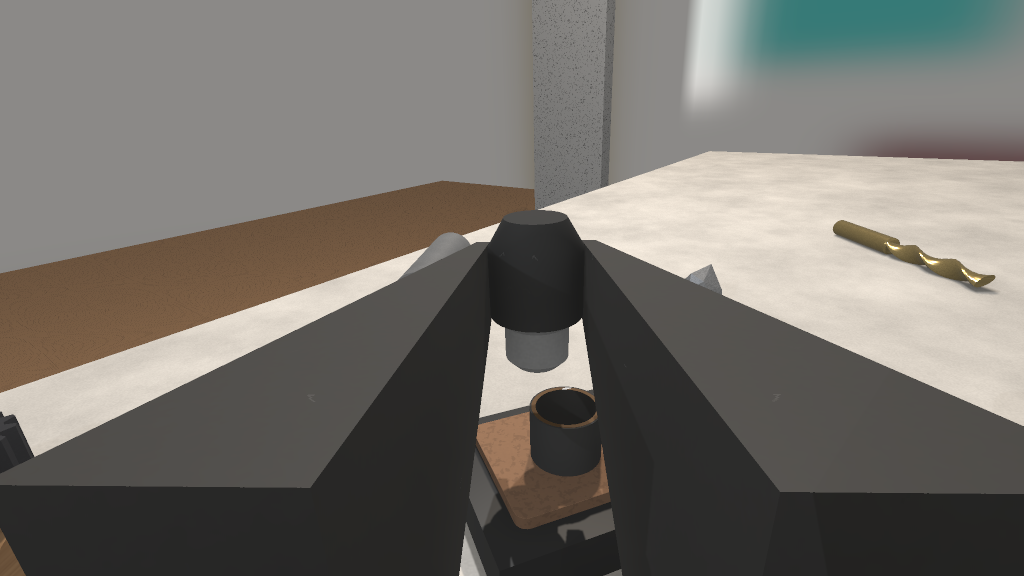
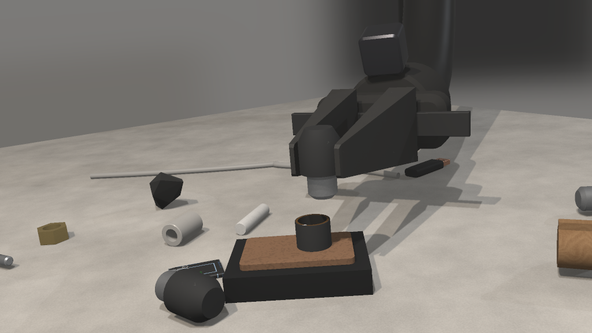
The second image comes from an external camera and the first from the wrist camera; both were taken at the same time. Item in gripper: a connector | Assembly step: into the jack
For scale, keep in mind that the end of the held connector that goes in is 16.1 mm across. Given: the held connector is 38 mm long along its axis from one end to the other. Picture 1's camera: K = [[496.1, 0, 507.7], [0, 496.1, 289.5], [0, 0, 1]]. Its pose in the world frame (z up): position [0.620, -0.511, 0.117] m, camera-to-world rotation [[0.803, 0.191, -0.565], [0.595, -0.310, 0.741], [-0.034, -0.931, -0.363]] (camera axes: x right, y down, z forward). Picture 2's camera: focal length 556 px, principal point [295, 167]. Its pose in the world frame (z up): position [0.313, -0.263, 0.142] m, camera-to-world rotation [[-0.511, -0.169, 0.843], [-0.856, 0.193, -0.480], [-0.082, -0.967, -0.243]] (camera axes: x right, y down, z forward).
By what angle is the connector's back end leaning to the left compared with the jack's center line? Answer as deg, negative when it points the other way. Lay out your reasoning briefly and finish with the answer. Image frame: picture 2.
Tip at [323, 196]
30 mm back along its center line: [319, 142]
If it were straight, that would be at [319, 142]
The difference has a component of 0.0 px to the right
At about 1.89 px/mm, that's 0.0 / 1.89 = 0.0 mm
Its back end leans asin(0.0 / 30) = 0° that way
So: 0

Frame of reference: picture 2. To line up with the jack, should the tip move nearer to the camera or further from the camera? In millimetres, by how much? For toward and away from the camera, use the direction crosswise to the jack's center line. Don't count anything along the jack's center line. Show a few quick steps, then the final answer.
Picture 2: tip at [323, 196], jack at [312, 219]
Picture 1: tip at [537, 361], jack at [565, 406]
Let g be the gap along the axis, d the offset away from picture 2's camera, and s the offset to the right in picture 2
s ≈ 6.9 mm
In picture 2 it looks 12.0 mm out along the axis: 0.94 g + 0.33 d = 12.0
In picture 1 it looks 11.0 mm out along the axis: 0.82 g - 0.5 d - 0.27 s = 11.0
Solving: g = 13.8 mm, d = -3.0 mm
So: 3.0 mm further
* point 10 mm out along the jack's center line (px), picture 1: [566, 374]
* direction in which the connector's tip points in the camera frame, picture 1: [0.03, 0.93, 0.36]
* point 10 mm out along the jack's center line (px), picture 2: [311, 202]
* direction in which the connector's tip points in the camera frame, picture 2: [0.08, 0.97, 0.24]
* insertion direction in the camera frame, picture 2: [0.08, 0.97, 0.24]
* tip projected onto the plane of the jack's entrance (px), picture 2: [325, 220]
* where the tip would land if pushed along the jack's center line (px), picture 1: [537, 406]
